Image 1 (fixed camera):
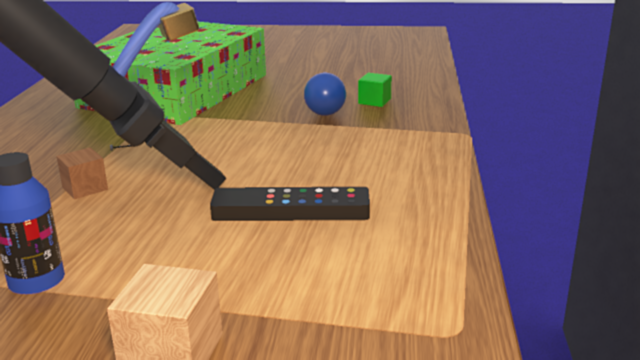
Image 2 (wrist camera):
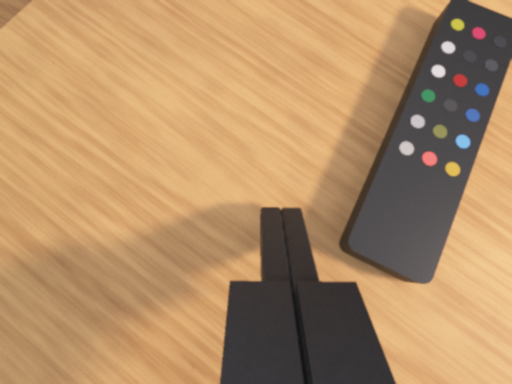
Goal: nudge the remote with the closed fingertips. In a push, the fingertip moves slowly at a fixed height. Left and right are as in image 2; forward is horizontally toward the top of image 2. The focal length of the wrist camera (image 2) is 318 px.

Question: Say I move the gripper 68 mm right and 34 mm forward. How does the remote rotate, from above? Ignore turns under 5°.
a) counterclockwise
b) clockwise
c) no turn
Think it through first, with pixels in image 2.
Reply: The push goes from (279, 221) to (408, 157).
In image 2, it goes mostly right.
The center of mass is at (433, 131).
The push's line passes below the center of mass.
Pushing right, below the center of mass, turns it counterclockwise.
Answer: a

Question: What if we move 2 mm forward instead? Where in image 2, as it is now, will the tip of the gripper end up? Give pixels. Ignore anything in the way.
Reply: (279, 216)
